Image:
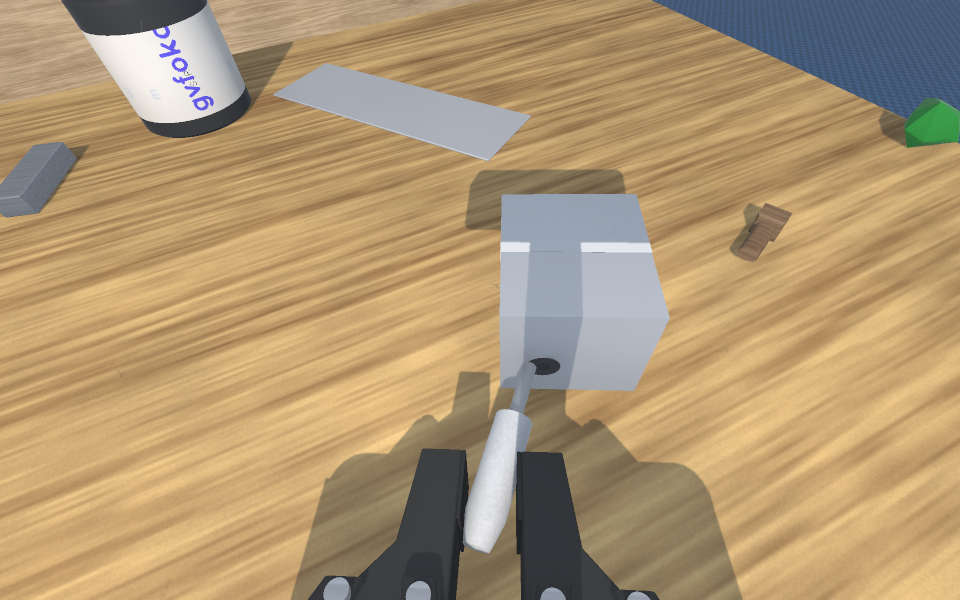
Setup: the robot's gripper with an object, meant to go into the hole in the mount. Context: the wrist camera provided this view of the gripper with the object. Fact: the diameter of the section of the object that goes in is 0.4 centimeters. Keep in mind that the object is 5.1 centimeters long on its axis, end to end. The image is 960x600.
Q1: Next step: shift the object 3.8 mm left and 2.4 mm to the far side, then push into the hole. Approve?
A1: Not yet. That move goes the wrong way. Tilt the object's back end 15° right and 2° to the far side, pivoting on its tip. Shift the object 3.8 mm right and 2.4 mm to the far side. Then guide it straight in.
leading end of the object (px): (530, 364)
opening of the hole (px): (543, 366)
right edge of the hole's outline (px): (550, 366)
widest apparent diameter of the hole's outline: 14 px
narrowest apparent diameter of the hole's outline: 7 px
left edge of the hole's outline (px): (535, 366)
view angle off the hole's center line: 60°
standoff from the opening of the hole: 0.5 mm
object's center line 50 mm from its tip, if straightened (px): (535, 557)
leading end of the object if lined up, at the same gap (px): (543, 368)
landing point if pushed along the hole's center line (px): (530, 362)
